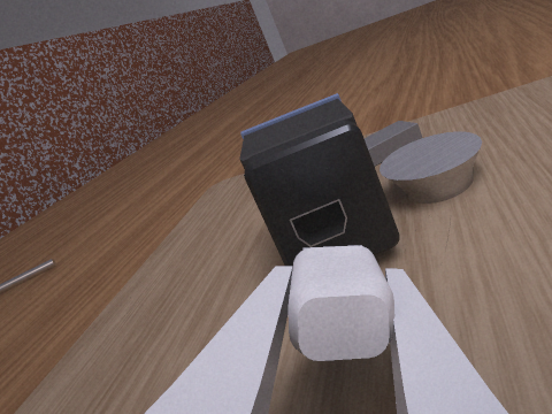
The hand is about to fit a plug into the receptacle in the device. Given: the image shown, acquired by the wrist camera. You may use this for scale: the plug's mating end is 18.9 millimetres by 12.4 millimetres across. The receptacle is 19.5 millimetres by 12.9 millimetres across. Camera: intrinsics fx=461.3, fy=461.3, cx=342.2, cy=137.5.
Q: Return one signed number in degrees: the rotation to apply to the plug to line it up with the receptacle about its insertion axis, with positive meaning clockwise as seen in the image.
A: -20

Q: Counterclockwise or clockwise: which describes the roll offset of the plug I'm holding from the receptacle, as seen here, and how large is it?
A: Clockwise, 20°.

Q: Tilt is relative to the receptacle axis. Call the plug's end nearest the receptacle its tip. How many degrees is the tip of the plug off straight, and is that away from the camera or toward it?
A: 13°, away from the camera

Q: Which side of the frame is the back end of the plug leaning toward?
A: Left

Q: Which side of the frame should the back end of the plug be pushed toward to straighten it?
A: Right
